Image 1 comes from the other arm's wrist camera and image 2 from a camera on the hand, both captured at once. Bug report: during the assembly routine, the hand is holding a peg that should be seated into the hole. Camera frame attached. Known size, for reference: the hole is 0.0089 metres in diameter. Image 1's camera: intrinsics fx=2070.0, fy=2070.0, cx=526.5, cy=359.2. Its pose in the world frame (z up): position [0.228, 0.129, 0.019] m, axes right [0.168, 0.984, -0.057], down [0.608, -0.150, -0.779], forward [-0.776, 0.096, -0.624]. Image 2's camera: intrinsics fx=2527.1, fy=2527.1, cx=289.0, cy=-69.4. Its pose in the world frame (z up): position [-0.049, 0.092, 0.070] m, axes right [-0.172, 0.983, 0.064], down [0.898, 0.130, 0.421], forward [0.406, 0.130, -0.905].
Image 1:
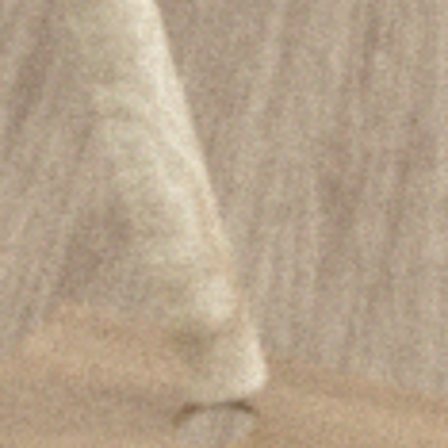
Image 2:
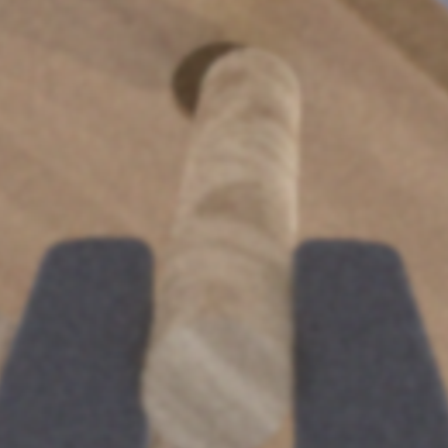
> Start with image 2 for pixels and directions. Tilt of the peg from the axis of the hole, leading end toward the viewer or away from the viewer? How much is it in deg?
away, 16°

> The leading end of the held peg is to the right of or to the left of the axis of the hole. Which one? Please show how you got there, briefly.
Leading end at (250, 97), hole at (221, 86)
Gap along the axis ≈ 3.7 mm
Pushed straight in, it lands at (248, 76)
Its miss has a component of 27.0 px to the right
Scale that way ≈ 11.48 px/mm
Offset = 27.0 / 11.48 = 2.4 mm
Answer: right

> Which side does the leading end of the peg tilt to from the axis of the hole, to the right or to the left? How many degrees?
right, 3°

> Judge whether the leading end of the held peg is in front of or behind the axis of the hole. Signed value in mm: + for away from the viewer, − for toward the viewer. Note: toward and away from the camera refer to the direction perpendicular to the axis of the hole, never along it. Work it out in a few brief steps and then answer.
Image 2: leading end at (250, 97), hole at (221, 86)
Image 1: leading end at (227, 384), hole at (214, 421)
Let g be the gap along the axis, d the offset away from image 2's camera, and s the offset to the right in image 2
s ≈ 2.4 mm
In image 2 it looks 1.1 mm out along the axis: 0.48 g + 0.88 d - 0.01 s = 1.1
In image 1 it looks 3.6 mm out along the axis: 0.78 g - 0.62 d + 0.11 s = 3.6
Solving: g = 3.7 mm, d = -0.7 mm
Answer: -0.7

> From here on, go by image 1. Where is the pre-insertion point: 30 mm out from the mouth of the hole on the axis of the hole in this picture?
(167, 190)

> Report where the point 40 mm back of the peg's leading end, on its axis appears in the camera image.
(117, 29)

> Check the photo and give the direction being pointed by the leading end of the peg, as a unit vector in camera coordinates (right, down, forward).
[0.21, 0.88, 0.41]

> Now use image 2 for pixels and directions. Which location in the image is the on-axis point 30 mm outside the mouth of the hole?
(237, 273)

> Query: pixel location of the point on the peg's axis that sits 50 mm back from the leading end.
(230, 268)

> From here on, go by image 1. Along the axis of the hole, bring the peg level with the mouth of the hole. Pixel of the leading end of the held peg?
(232, 411)

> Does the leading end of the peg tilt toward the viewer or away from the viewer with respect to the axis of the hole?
toward

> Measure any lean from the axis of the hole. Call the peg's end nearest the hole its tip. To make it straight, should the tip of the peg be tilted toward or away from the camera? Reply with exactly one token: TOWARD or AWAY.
AWAY
